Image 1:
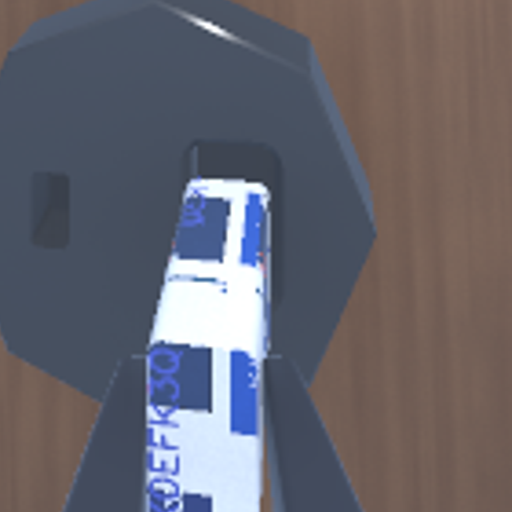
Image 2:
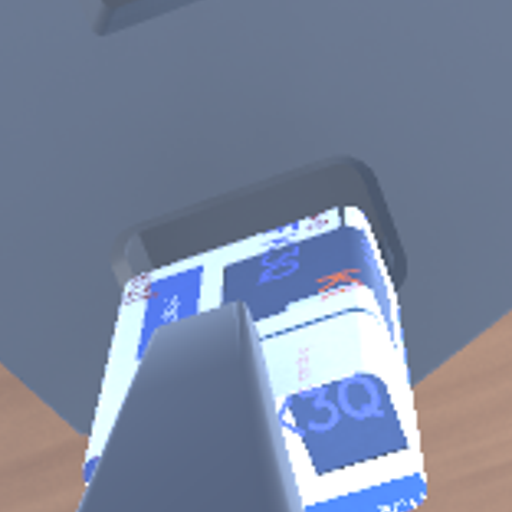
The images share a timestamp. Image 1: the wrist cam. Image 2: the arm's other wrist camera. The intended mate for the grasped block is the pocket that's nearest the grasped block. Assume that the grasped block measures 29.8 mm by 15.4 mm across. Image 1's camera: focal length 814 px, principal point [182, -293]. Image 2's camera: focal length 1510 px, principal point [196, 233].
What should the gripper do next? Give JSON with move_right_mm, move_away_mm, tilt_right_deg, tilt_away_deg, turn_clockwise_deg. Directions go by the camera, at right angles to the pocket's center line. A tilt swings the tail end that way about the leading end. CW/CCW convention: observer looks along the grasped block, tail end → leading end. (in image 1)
{"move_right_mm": 0.0, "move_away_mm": 0.4, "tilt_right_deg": 0, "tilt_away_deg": 0, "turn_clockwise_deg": 0}

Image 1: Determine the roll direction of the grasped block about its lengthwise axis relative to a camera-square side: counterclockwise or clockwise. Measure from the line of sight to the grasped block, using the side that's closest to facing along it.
counterclockwise
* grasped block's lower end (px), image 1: [227, 260]
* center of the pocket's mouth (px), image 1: [231, 227]
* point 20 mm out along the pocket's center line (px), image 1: [222, 298]
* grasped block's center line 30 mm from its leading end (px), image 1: [209, 393]
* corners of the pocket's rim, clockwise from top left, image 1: [190, 145], [274, 152], [274, 309], [190, 301]
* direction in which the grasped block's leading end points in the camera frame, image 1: [0.14, 0.00, 0.99]
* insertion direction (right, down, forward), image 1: [0.14, 0.00, 0.99]
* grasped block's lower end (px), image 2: [260, 298]
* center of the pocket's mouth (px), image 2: [258, 263]
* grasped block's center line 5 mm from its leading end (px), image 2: [259, 317]
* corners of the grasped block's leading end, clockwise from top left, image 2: [117, 282], [359, 200], [402, 314], [167, 391]
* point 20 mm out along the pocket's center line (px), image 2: [255, 336]
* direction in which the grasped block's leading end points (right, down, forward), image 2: [0.05, -0.39, 0.92]
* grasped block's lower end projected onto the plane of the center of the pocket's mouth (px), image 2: [261, 262]
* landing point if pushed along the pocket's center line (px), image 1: [231, 225]
